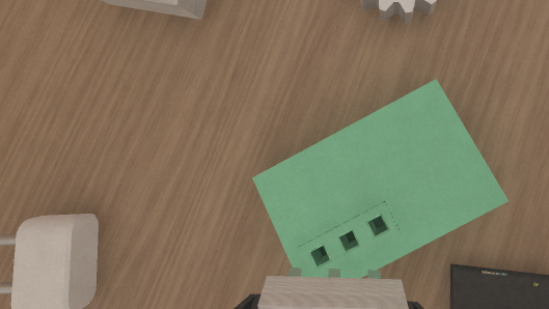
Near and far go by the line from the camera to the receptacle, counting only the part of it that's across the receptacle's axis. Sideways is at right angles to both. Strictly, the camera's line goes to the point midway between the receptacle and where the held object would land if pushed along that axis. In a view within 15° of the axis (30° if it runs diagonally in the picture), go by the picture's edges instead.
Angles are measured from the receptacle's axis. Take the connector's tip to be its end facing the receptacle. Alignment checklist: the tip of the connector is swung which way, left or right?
left
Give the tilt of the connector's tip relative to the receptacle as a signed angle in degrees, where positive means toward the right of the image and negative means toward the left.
-11°
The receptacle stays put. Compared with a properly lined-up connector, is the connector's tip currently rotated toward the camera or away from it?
The tip is rotated 8° toward the camera.
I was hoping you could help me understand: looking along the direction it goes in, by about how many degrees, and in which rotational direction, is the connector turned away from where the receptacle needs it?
30° clockwise
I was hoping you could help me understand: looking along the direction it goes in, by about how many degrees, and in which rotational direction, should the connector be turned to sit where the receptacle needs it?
30° counterclockwise
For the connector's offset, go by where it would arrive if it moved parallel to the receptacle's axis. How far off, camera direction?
4.1 mm too far from the camera.
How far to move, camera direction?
4.1 mm toward the camera.
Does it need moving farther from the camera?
No.
